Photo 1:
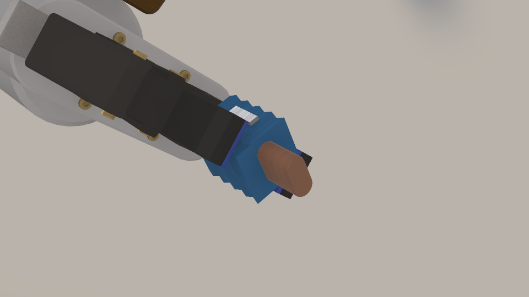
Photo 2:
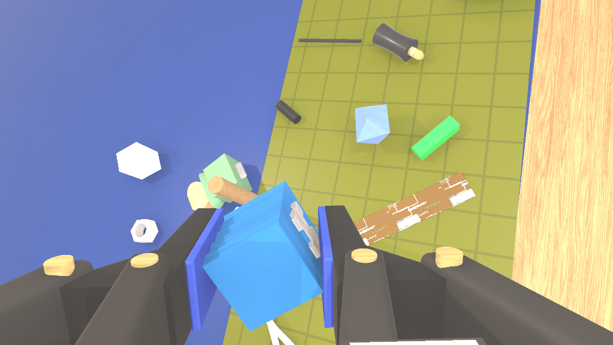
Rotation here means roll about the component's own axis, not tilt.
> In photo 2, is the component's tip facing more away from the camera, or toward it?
away

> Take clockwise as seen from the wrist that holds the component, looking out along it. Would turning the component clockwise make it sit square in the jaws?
yes

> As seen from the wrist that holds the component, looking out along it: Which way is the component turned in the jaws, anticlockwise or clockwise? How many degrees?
anticlockwise, 30 deg

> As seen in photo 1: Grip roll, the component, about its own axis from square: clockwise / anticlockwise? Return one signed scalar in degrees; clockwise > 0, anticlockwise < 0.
30
